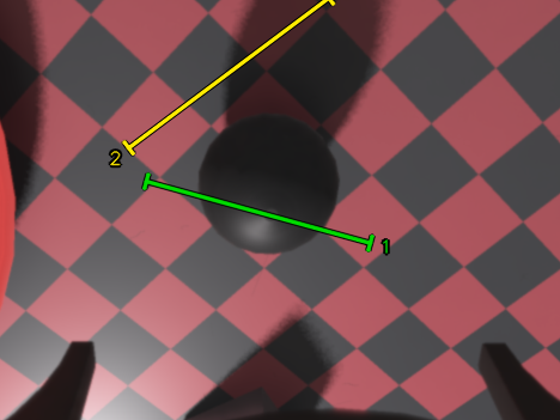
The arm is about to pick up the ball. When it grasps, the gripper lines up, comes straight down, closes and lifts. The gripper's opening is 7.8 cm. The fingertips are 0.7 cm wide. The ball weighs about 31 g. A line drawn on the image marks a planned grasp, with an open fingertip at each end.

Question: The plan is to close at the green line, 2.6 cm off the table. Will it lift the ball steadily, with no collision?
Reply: Yes
